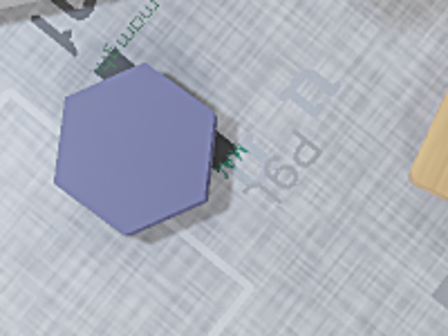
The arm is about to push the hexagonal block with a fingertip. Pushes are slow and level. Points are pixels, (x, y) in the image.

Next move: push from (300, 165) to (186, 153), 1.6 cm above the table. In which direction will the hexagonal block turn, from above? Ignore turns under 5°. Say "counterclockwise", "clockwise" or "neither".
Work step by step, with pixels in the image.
In the image, it goes mostly left.
The center of mass is at (137, 150).
The push's line passes through the center of mass.
Pushing left, through the center of mass, slides it with almost no turn.
Answer: neither
